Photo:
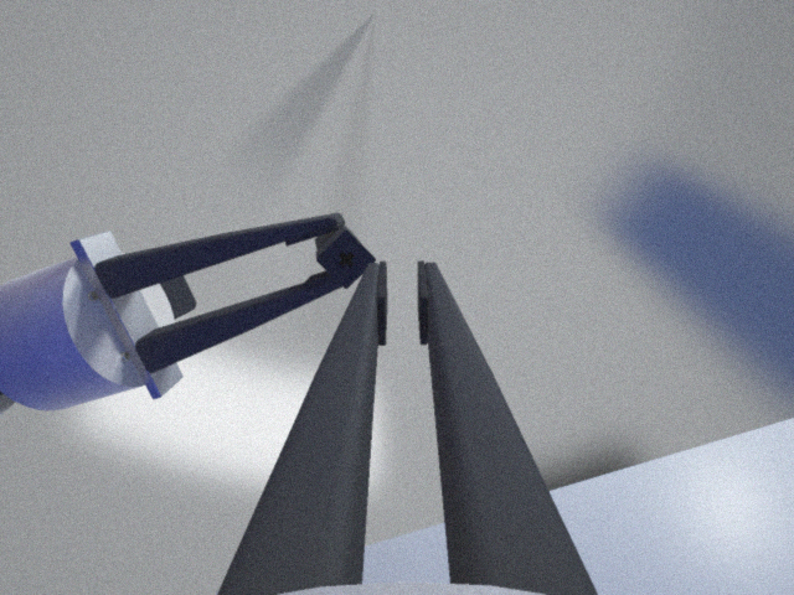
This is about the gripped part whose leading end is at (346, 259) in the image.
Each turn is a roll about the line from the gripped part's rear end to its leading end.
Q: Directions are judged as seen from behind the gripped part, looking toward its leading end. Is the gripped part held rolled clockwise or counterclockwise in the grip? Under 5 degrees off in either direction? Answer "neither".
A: Clockwise
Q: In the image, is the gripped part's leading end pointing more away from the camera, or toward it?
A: Toward
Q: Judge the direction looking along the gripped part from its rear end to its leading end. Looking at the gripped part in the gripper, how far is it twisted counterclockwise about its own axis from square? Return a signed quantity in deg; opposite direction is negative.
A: -24.3
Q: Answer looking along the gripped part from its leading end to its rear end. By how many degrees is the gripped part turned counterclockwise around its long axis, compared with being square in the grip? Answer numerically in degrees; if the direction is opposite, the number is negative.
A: 24.3
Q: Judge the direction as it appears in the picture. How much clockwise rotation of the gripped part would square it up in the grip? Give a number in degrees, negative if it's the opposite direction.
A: 24.3
